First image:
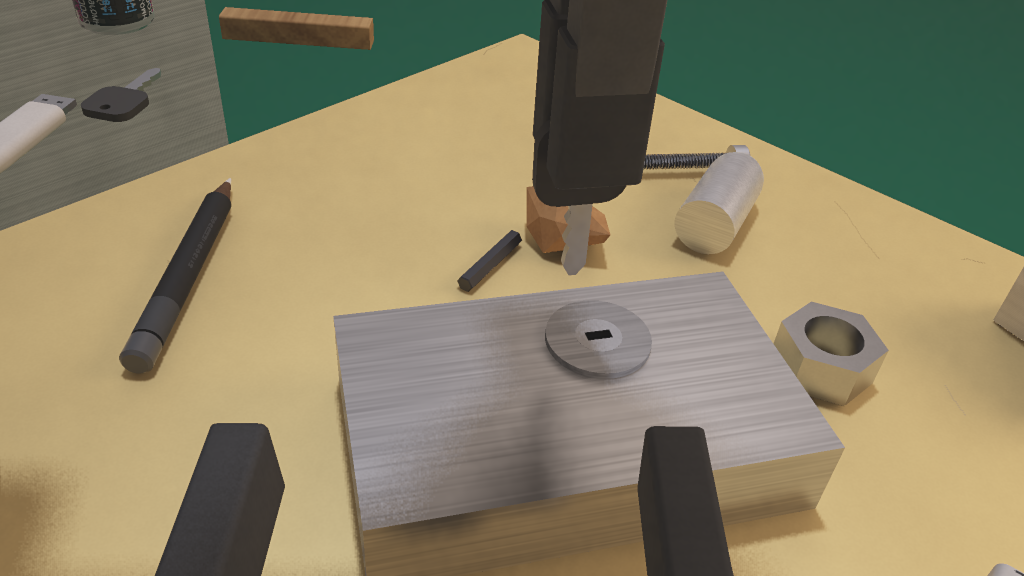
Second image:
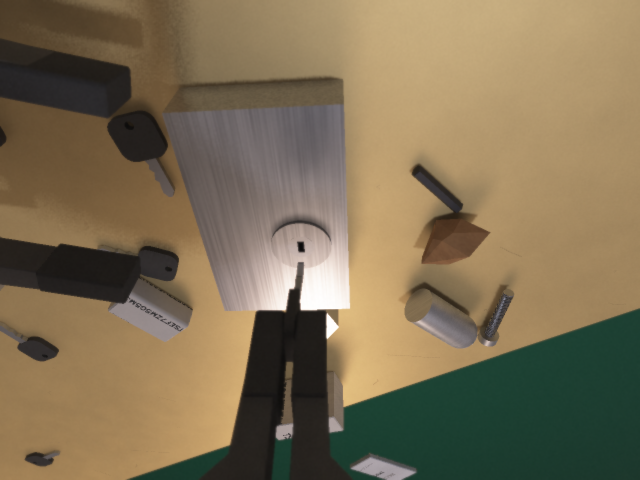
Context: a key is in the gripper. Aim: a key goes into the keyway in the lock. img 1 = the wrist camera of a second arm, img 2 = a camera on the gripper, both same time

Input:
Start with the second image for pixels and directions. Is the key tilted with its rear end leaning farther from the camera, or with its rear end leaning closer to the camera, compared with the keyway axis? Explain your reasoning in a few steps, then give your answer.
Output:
Tip at (301, 263)
30 mm back along its center line: (293, 321)
If it were straight, that would be at (296, 324)
The difference has a component of 2.0 px closer to the camera
At about 1.81 px/mm, that's 2.0 / 1.81 = 1.1 mm
Its rear end leans asin(1.1 / 30) = 2° that way, so its tip points farther from the camera
Final answer: closer

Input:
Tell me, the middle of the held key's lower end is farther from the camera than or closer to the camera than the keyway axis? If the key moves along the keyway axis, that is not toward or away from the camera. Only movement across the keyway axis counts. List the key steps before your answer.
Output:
The second image: tip at (301, 263), keyway at (301, 247)
The first image: tip at (571, 272), keyway at (598, 335)
Let g be the gap along the axis, d the offset away from the second image's camera, and s the offset to the right in the second image
s ≈ 0.7 mm
In the second image it looks 6.6 mm out along the axis: 0.67 g + 0.74 d = 6.6
In the first image it looks -9.1 mm across the axis (right is positive): 0.96 d - 0.29 s = -9.1
Solving: g = 20.1 mm, d = -9.3 mm
Final answer: closer

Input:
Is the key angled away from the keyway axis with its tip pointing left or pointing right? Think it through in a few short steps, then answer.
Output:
Tip at (301, 263)
30 mm back along its center line: (293, 321)
If it were straight, that would be at (296, 324)
The difference has a component of 2.7 px left
At about 2.9 px/mm, that's 2.7 / 2.9 = 0.9 mm
Its rear end leans asin(0.9 / 30) = 2° that way, so its tip points right
Final answer: right
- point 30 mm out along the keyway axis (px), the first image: (615, 240)
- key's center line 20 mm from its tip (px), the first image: (578, 204)
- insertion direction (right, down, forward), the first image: [-0.07, 0.77, 0.64]
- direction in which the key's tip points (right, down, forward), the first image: [-0.03, 0.75, 0.67]
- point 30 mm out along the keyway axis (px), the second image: (296, 297)
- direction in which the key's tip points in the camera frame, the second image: [0.06, -0.62, 0.78]
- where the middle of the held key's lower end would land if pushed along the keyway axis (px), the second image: (304, 231)
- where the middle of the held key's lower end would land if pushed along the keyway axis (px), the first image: (562, 333)

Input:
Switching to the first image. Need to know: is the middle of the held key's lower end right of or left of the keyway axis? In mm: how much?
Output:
left, 9.2 mm

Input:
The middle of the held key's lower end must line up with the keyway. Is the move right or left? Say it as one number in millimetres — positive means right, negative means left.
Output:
9.2
